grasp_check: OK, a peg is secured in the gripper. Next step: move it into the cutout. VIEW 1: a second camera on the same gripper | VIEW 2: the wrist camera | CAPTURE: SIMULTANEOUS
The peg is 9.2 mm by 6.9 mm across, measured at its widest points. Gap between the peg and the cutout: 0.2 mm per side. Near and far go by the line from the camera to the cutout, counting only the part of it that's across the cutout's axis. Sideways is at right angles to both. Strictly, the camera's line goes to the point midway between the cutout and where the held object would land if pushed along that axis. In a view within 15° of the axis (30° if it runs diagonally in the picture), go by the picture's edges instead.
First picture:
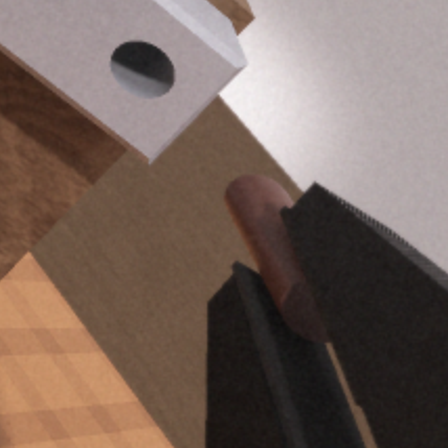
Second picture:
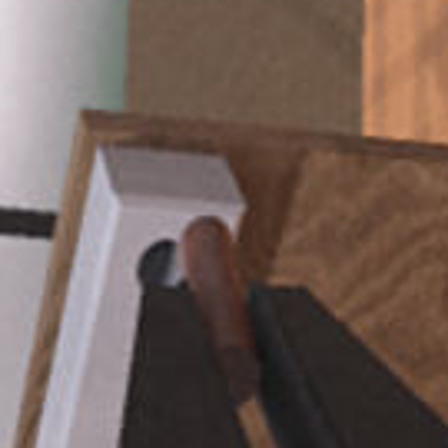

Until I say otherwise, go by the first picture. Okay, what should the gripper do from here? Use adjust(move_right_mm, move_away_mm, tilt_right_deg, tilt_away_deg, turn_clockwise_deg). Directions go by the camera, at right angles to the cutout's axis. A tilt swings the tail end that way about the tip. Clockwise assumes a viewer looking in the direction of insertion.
adjust(-9.1, -12.6, -4, 4, 6)
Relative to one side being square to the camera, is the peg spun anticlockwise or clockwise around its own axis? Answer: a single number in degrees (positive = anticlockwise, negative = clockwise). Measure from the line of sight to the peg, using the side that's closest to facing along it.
+25
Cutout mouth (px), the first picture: [142, 69]
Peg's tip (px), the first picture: [258, 202]
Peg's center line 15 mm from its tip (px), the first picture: [287, 254]
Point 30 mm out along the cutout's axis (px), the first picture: [168, 173]
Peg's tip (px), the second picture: [204, 246]
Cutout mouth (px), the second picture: [161, 267]
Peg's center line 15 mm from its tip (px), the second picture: [216, 309]
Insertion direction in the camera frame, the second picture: [0.00, -0.55, 0.84]
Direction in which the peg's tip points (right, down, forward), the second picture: [0.11, -0.55, 0.83]
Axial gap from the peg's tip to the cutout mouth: 21 mm
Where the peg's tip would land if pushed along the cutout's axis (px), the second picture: [176, 173]
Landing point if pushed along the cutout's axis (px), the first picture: [232, 129]
